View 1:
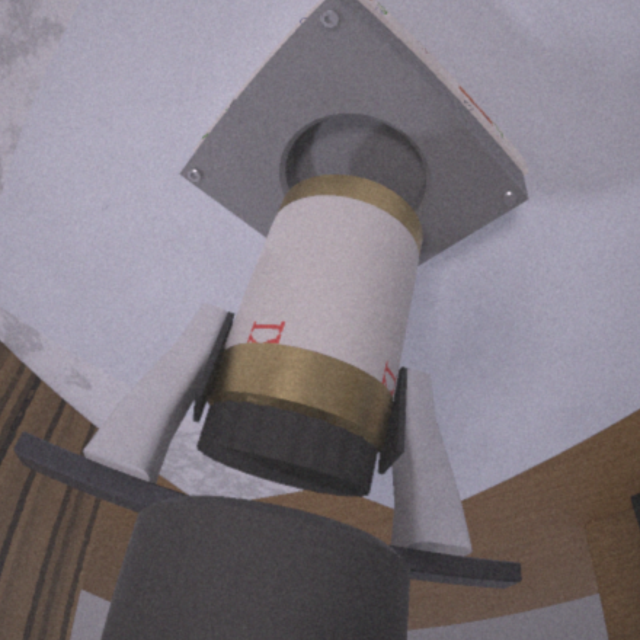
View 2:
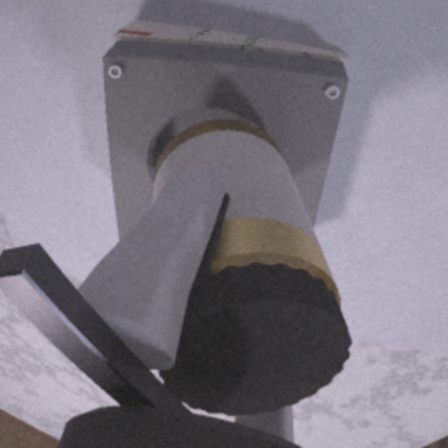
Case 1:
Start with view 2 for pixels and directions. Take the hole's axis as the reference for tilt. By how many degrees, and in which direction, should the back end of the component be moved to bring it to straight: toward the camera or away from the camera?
5°, away from the camera
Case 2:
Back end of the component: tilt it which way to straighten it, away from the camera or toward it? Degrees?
Away from the camera, 5°
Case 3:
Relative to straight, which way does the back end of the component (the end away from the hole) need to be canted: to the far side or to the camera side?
Far side
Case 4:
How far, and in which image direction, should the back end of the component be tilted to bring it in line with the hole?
10° to the left
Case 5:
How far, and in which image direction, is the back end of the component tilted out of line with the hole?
10° to the right
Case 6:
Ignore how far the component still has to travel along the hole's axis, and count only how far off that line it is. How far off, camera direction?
6.7 mm too close to the camera.
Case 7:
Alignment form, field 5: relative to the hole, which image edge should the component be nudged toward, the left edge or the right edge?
Left edge
